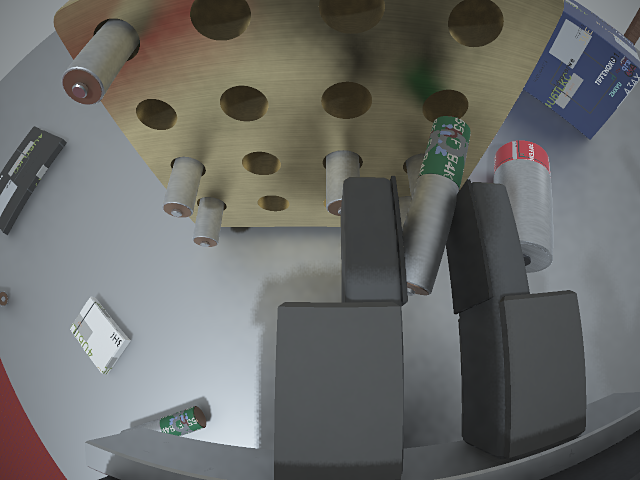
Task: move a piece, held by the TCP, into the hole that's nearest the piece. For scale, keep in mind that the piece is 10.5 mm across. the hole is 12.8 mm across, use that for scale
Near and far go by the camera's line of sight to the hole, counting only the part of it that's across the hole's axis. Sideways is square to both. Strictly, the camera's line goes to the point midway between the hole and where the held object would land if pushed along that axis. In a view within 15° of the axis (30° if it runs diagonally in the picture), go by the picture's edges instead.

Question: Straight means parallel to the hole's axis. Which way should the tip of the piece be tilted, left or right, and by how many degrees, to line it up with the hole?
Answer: Left, 23 degrees
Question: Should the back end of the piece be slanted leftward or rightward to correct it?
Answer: It should be slanted rightward.
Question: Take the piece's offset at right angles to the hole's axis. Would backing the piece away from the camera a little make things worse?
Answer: Yes
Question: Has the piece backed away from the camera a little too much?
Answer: Yes
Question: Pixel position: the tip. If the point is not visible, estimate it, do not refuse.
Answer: (451, 128)
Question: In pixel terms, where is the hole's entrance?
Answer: (445, 107)
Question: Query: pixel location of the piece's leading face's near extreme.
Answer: (448, 115)
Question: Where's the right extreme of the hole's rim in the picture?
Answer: (468, 101)
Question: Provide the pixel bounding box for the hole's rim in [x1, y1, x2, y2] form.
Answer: [422, 89, 468, 124]
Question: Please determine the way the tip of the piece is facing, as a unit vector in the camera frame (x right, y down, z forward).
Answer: [0.37, -0.90, 0.22]
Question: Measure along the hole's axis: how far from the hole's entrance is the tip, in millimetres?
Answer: 4 mm
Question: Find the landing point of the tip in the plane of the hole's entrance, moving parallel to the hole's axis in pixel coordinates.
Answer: (448, 118)
